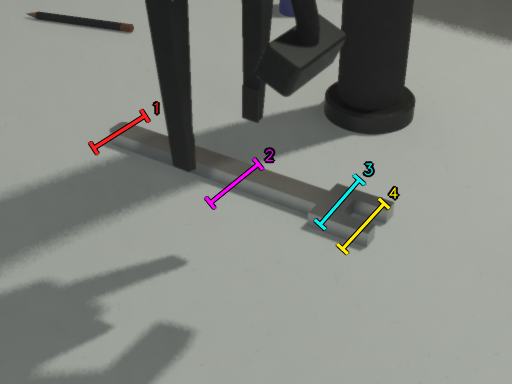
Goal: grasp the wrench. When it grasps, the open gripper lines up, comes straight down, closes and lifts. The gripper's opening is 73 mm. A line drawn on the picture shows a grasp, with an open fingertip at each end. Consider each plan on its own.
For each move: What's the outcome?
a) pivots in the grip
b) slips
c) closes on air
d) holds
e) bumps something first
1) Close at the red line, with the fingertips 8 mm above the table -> a
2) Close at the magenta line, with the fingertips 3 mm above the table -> d
